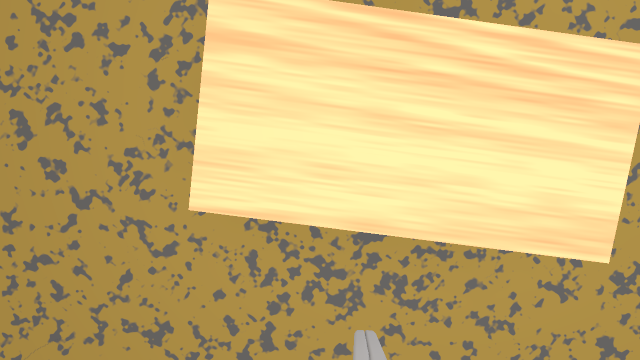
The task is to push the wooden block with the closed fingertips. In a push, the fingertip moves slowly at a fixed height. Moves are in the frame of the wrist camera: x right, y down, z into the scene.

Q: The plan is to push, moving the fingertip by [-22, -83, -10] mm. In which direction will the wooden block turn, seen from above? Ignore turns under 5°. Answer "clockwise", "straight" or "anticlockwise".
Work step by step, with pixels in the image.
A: The push goes from [364, 334] to [291, 65].
In the image, it goes mostly up.
The center of mass is at [392, 130].
The push's line passes left of the center of mass.
Pushing up, left of the center of mass, turns it clockwise.
Answer: clockwise

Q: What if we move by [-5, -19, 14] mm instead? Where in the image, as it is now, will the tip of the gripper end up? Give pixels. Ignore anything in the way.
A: [346, 267]
